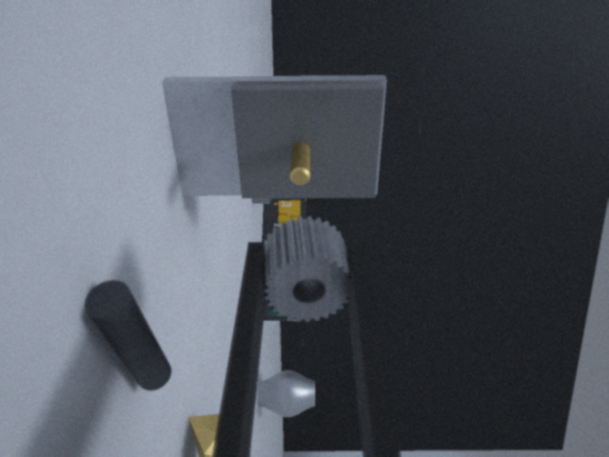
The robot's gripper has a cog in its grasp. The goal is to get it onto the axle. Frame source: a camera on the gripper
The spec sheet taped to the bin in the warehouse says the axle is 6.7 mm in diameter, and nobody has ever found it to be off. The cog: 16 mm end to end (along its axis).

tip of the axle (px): (300, 177)
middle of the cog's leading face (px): (303, 249)
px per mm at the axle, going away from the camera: 2.7
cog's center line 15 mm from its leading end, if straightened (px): (303, 287)
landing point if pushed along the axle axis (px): (304, 177)
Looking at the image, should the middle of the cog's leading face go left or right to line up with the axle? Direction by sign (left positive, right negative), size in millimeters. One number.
1.5
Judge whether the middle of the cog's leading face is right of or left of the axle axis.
right
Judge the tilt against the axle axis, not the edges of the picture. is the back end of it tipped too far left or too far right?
right
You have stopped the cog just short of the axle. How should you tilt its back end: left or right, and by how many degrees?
Left, 5°
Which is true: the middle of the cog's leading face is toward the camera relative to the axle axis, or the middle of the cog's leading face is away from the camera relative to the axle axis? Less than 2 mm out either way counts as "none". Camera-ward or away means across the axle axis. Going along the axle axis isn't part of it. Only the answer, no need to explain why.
none
